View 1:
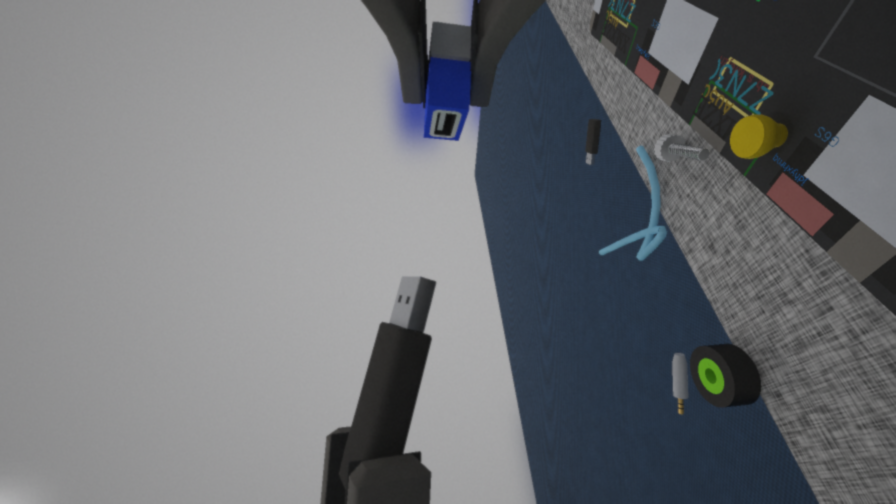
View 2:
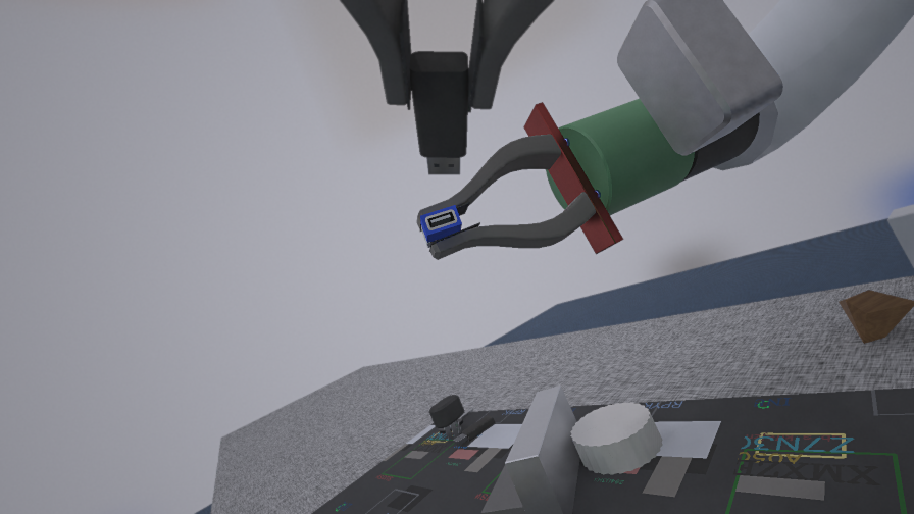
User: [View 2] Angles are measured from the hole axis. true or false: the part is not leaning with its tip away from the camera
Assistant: true
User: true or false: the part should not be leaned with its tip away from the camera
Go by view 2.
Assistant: false
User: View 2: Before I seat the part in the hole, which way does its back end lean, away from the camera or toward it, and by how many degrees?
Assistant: Away from the camera, by 11 degrees.
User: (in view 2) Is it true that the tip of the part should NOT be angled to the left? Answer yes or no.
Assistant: no
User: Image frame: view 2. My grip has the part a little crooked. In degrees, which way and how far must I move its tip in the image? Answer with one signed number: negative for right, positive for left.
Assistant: 4°
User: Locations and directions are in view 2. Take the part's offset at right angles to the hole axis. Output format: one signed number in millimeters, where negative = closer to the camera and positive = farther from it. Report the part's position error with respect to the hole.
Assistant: 5.2
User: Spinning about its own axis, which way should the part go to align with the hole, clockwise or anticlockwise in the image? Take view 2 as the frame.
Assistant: It should go anticlockwise.
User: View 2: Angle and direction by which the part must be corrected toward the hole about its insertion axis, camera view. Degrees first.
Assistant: 21° counterclockwise
